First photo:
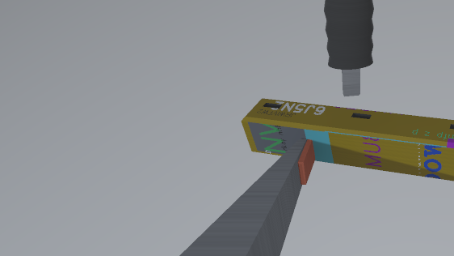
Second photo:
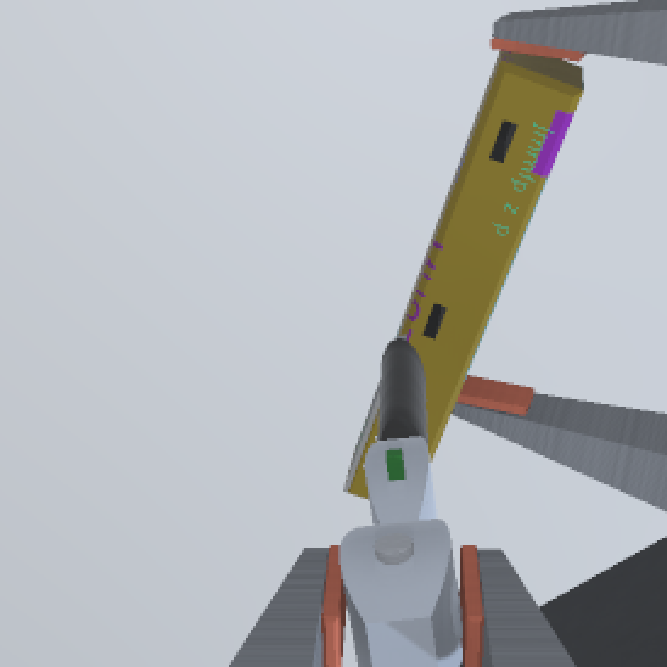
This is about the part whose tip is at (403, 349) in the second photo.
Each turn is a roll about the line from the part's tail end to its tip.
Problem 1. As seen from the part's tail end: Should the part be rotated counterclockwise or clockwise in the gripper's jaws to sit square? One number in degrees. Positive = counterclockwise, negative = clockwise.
-7.4
